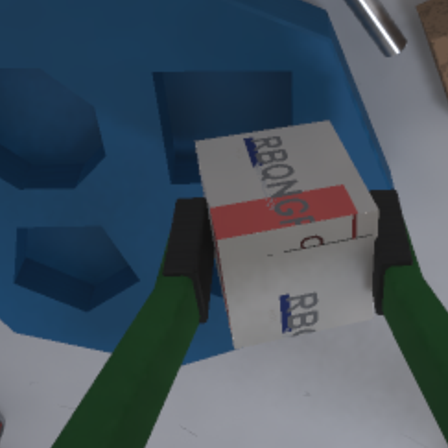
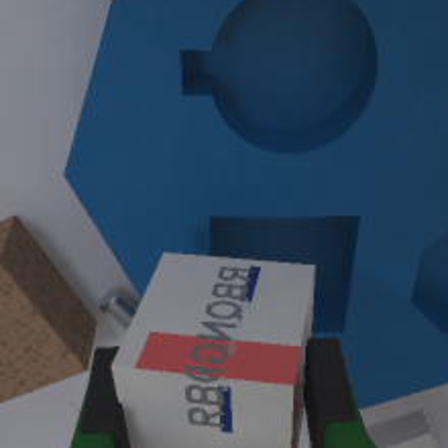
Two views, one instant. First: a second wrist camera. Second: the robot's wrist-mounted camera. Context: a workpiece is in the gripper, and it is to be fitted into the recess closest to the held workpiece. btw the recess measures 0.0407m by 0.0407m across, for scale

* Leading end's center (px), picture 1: (268, 185)
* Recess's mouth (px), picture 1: (227, 130)
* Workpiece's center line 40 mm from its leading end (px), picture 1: (301, 279)
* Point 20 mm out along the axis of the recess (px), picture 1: (223, 168)
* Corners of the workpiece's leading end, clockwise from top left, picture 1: (194, 141), (329, 120), (330, 223), (212, 245)
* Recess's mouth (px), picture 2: (281, 279)
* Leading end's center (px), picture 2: (240, 318)
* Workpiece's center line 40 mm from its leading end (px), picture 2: (207, 433)
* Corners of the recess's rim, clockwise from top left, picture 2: (209, 217), (360, 216), (344, 332), (212, 334)
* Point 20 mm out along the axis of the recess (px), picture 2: (287, 322)
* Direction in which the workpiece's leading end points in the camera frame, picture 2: [0.17, -0.68, 0.72]
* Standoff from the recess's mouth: 23 mm
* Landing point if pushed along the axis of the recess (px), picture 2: (237, 267)
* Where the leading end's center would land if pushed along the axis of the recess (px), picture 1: (269, 141)
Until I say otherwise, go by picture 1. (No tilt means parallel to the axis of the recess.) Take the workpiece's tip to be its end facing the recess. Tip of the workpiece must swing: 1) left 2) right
2
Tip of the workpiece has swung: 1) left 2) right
1
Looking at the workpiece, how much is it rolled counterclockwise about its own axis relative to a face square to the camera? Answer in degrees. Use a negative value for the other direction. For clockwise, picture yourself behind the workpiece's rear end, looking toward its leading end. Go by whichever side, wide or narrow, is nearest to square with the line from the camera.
-12
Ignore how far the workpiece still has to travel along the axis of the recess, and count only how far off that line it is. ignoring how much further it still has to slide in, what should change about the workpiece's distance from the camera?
make it closer
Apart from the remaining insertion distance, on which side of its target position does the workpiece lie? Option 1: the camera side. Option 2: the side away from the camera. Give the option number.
2
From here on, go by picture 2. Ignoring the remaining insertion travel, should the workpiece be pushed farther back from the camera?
Yes.
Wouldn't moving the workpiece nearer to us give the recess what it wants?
No
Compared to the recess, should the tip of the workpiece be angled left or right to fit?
Left.
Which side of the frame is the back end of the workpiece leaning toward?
Left
